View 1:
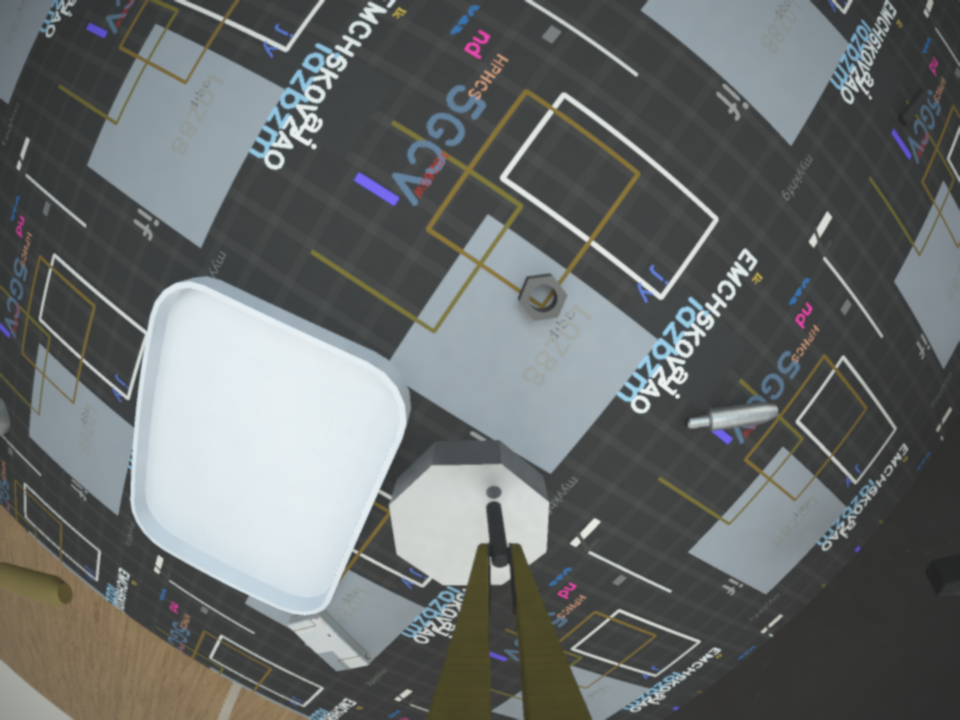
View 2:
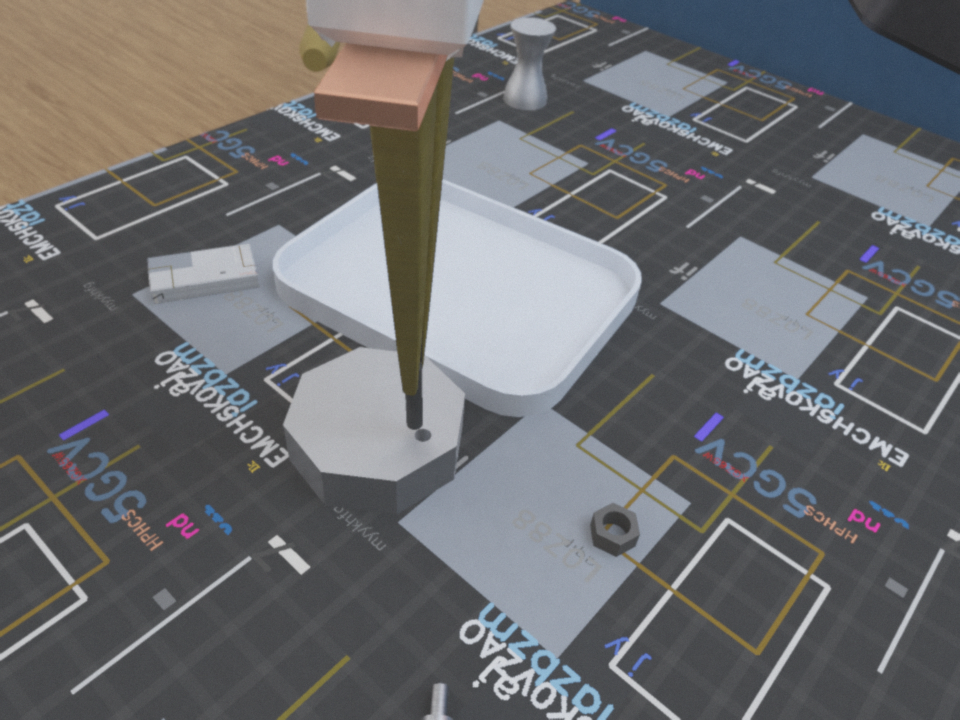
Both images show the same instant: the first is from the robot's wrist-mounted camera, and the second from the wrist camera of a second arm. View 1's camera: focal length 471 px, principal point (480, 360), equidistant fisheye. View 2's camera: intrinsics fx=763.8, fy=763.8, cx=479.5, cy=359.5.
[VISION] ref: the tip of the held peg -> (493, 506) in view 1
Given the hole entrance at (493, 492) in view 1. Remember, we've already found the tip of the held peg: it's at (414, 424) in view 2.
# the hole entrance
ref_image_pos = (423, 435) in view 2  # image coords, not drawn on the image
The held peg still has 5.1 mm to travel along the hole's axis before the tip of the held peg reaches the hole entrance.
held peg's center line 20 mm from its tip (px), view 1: (497, 538)
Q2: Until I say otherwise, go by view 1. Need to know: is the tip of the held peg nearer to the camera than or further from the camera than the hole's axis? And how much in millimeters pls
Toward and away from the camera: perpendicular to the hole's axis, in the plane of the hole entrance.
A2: 3.2 mm further
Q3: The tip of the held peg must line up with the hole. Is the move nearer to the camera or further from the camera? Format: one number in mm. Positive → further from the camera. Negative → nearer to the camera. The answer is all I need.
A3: -3.2
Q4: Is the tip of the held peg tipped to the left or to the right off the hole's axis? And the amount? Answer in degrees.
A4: 3° left
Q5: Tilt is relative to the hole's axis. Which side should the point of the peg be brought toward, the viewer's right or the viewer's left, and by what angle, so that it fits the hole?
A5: The viewer's right, 3°
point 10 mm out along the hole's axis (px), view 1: (494, 506)
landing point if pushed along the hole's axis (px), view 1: (493, 498)
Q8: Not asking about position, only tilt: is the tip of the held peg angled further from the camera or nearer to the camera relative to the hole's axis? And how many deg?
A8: 1° nearer
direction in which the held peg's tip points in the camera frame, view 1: [-0.05, -0.32, 0.95]
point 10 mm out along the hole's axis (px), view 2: (423, 417)
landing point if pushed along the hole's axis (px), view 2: (414, 433)
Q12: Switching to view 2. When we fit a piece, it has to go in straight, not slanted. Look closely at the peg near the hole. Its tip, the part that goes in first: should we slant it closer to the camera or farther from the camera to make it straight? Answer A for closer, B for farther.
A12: A
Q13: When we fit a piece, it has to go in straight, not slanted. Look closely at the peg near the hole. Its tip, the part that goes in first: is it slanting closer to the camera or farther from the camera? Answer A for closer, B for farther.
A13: B
